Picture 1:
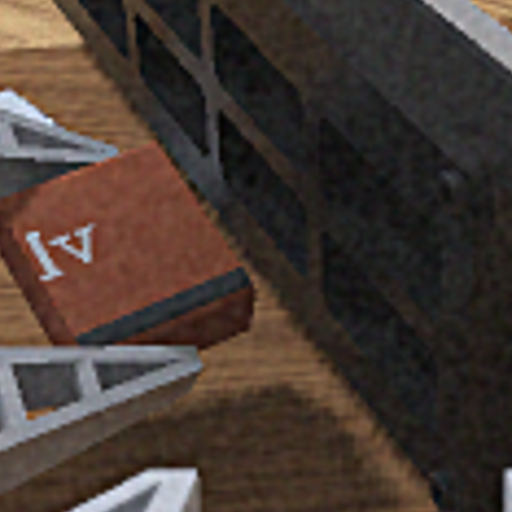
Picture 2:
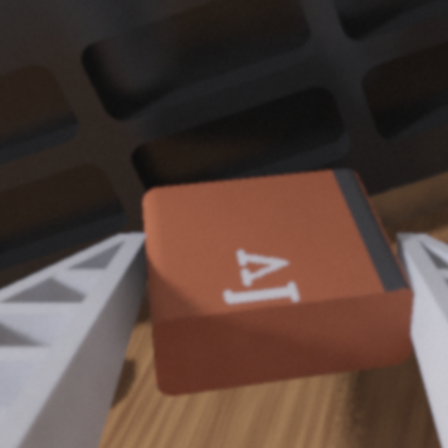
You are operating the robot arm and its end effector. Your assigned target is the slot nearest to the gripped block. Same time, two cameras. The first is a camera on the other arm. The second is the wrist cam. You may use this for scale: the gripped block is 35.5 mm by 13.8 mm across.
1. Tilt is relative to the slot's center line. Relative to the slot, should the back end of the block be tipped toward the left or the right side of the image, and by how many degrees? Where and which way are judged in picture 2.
Toward the left side, 6.7 degrees
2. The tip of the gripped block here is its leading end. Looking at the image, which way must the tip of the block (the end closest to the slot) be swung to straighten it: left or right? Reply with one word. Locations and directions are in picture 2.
right
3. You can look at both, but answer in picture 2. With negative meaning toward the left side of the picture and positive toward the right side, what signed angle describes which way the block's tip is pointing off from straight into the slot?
-6.7°
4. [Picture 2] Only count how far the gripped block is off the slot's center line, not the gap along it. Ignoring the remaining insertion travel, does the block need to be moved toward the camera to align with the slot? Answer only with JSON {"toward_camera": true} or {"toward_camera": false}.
{"toward_camera": true}
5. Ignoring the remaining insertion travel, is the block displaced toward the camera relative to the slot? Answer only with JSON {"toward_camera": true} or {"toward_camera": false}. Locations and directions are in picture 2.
{"toward_camera": false}
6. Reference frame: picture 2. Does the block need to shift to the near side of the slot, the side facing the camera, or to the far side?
near
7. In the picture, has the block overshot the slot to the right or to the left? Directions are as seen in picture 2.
It has overshot to the right.
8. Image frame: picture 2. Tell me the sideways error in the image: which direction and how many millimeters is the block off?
Right, 1.5 mm
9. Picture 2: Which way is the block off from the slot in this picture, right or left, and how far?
Right, 1.5 mm
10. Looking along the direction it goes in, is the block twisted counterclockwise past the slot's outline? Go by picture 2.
No.
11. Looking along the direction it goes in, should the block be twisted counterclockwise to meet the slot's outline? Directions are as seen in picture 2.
Yes.
